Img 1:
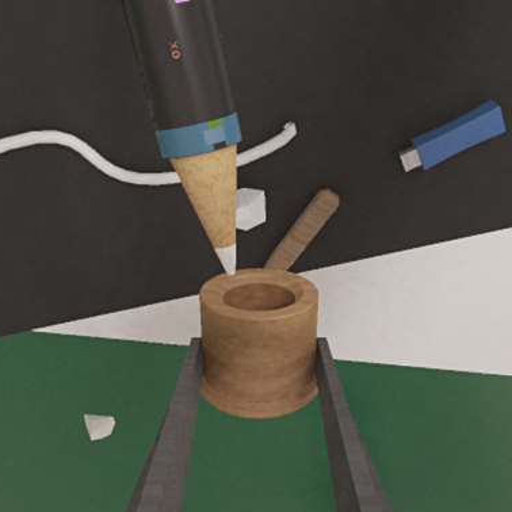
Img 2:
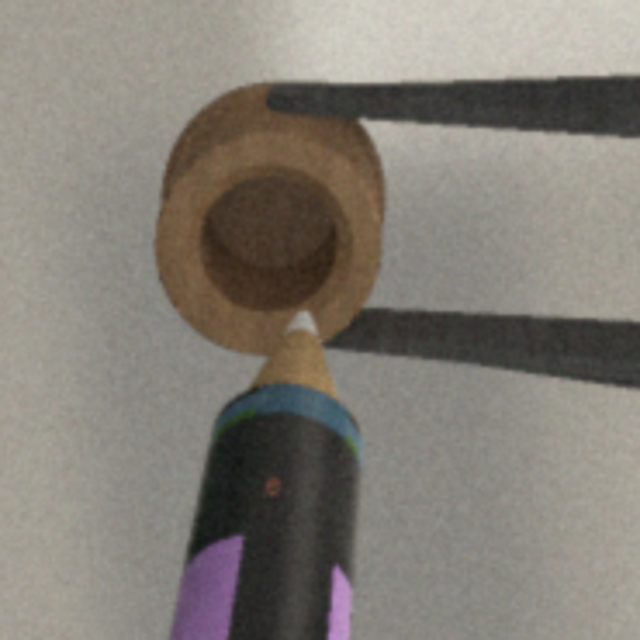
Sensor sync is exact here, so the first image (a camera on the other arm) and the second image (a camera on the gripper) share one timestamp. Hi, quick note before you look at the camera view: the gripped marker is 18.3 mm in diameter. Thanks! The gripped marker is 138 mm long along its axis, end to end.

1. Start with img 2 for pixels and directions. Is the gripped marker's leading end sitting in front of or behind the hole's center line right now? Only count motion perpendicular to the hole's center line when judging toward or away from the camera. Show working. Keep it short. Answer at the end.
Img 2: leading end at [303, 316], hole at [267, 249]
Img 1: leading end at [231, 273], hole at [259, 291]
Let g be the gap along the axis, d the offset away from img 2's camera, and s the offset to the right in img 2
s ≈ 5.5 mm
In img 2 it looks 8.3 mm out along the axis: 0.29 g + 0.96 d - 0.05 s = 8.3
In img 1 it looks 4.2 mm out along the axis: 0.91 g + 0.01 d - 0.42 s = 4.2
Solving: g = 7.1 mm, d = 6.8 mm
Final answer: Behind
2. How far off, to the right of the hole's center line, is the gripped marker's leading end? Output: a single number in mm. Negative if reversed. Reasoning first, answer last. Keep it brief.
Leading end at [303, 316], hole at [267, 249]
Gap along the axis ≈ 7.2 mm
Pushed straight in, it lands at [304, 299]
Its miss has a component of 40.1 px to the right
Scale that way ≈ 7.25 px/mm
Offset = 40.1 / 7.25 = 5.5 mm
Final answer: 5.5
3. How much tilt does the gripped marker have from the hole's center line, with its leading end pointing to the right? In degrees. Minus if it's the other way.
2
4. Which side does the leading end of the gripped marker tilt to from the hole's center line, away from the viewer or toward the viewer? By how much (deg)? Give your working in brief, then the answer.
If it were straight, the gripped marker would be seen about 19° from end-on
It's seen about 30° from end-on
Its rear end leans 30 - 19 = 11° away from the viewer, so its leading end points toward the viewer
Final answer: 11 degrees toward
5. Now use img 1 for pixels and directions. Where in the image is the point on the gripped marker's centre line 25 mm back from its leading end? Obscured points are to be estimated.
[208, 172]
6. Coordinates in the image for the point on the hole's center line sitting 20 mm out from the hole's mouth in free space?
[259, 216]
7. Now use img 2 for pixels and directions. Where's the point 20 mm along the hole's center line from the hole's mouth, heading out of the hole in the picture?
[262, 296]
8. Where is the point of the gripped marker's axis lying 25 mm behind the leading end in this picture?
[289, 421]
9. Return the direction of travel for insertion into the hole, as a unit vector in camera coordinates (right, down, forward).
[0.08, -0.48, 0.87]
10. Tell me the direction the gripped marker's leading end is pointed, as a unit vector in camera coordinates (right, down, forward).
[0.13, -0.64, 0.76]
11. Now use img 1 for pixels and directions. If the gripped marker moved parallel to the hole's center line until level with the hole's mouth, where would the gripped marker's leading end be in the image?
[232, 300]
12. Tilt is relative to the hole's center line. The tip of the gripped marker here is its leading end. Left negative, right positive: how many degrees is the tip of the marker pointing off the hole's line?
11°
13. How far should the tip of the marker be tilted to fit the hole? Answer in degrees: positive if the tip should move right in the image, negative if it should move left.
-11°
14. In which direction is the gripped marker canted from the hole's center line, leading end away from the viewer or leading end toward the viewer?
Toward
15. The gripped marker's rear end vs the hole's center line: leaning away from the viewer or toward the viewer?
Away
